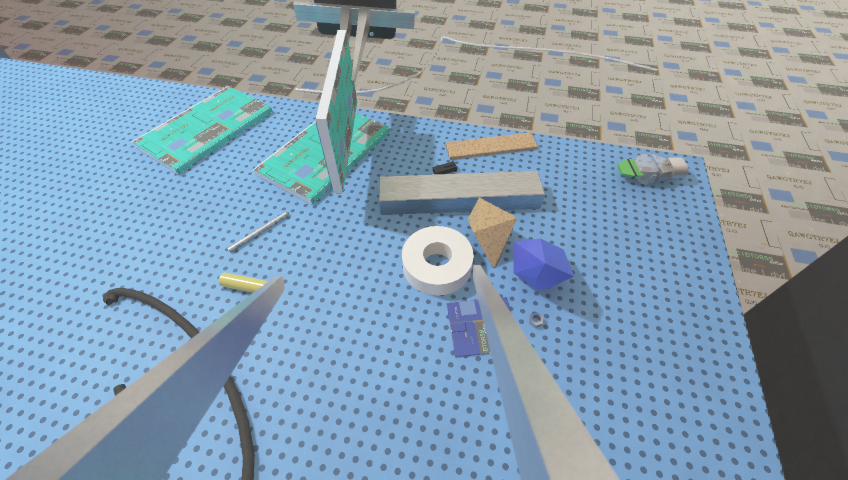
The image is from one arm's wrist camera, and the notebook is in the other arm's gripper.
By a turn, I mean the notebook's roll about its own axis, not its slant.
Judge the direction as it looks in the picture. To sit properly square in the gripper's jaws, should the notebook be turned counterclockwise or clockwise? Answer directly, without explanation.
Clockwise

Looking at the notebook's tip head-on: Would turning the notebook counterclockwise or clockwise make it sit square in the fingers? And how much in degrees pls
Clockwise, 4.5 degrees
